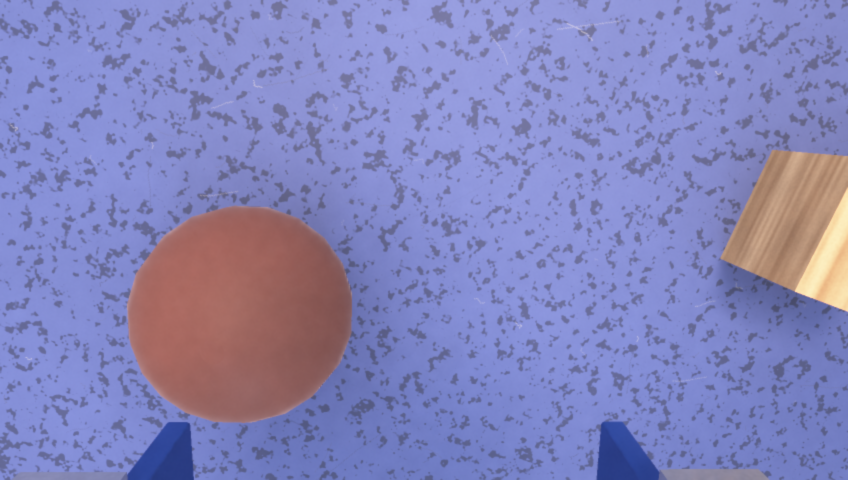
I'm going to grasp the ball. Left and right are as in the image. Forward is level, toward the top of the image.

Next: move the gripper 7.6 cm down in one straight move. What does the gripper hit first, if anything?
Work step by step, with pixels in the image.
Path of the gripper's tip: [398, 472] to [399, 326]
Height above the table: 11.1 cm to 3.5 cm
After 4.8 cm, a finger hits the ball at [245, 347].
Answer: The ball
